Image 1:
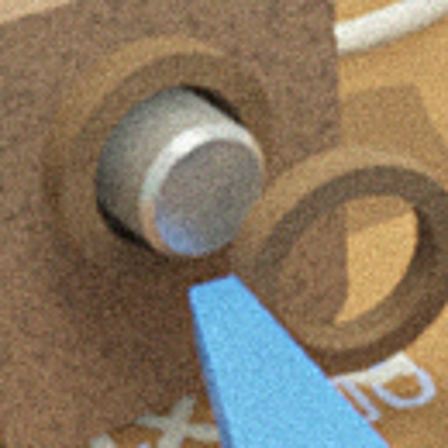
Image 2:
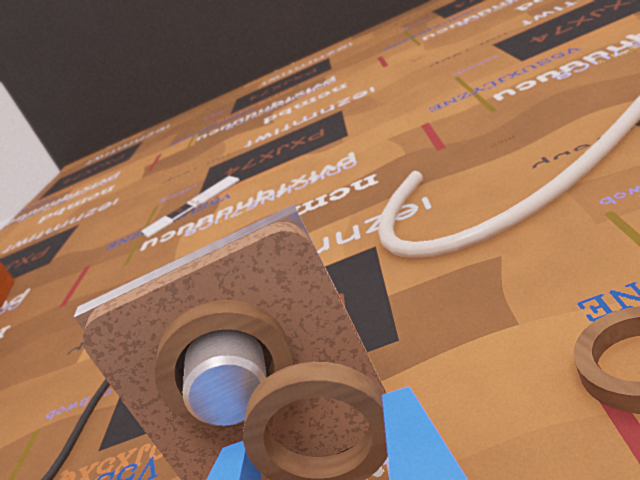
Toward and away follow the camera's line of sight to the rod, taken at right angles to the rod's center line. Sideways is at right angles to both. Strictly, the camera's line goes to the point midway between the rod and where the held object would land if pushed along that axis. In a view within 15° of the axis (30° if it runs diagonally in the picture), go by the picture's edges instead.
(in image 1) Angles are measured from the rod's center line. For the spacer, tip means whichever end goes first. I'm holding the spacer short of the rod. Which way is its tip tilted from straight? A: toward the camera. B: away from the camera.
B
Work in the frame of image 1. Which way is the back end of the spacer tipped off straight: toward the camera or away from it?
The back end is tipped toward the camera.
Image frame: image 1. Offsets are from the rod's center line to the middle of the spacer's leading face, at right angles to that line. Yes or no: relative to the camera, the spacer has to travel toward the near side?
Yes
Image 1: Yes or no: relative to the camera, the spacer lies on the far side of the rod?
Yes
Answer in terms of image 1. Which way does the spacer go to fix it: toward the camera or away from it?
Toward the camera, 21.2 mm.
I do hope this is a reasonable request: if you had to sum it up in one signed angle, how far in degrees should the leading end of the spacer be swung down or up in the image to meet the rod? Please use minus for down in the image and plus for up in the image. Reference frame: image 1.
-8°
